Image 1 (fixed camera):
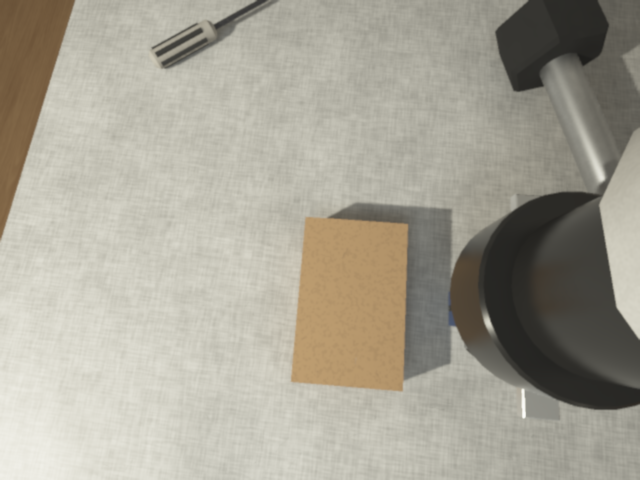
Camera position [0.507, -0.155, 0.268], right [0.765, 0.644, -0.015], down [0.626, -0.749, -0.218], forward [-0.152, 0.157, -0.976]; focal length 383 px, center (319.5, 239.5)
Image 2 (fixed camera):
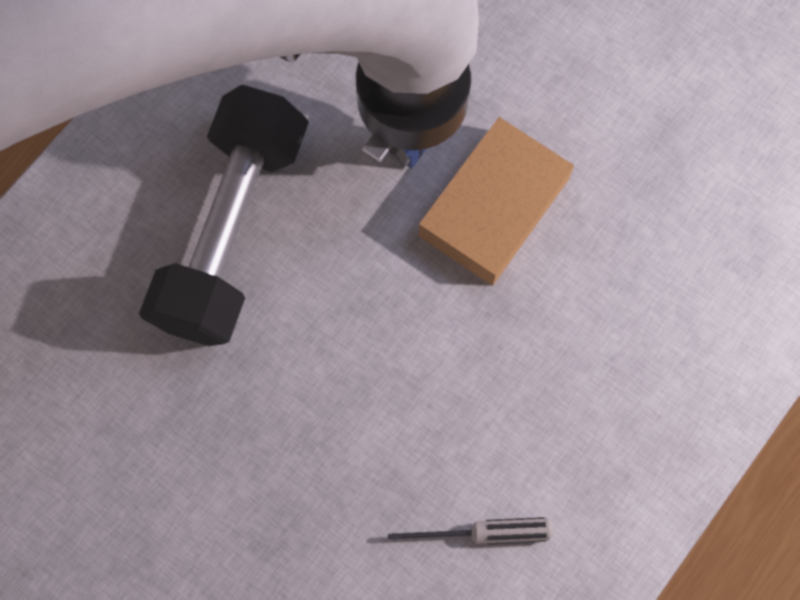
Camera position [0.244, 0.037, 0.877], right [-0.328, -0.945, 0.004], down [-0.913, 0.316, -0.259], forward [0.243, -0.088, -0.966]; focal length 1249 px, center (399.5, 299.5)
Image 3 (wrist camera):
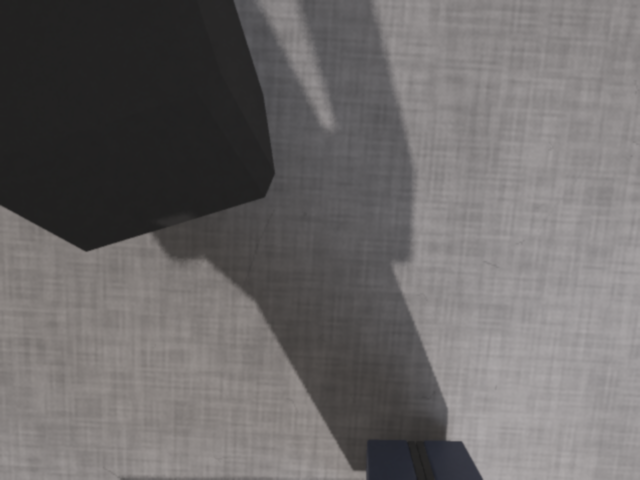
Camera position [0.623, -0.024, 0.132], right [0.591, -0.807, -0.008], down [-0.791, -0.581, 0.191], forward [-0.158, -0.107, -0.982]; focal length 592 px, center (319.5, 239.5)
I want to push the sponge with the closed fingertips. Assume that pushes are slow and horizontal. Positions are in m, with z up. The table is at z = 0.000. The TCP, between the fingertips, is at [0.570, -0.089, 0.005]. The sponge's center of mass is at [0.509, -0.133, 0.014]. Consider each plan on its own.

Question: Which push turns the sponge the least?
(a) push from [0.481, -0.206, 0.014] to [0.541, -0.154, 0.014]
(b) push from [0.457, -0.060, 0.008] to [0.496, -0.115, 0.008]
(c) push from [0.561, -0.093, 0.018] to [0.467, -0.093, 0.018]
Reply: (b)

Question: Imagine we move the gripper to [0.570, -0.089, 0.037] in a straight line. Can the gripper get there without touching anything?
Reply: Yes

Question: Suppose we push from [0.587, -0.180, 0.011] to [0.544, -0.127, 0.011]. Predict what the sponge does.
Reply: It slides, and turns counterclockwise by about 20° (seen from above).

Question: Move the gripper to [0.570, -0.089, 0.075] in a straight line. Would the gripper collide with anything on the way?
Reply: No

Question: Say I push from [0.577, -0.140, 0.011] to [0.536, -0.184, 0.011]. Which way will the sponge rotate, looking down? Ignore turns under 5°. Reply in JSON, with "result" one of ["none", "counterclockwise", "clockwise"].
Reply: {"result": "clockwise"}

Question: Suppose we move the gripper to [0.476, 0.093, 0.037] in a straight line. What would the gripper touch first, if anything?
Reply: The dumbbell
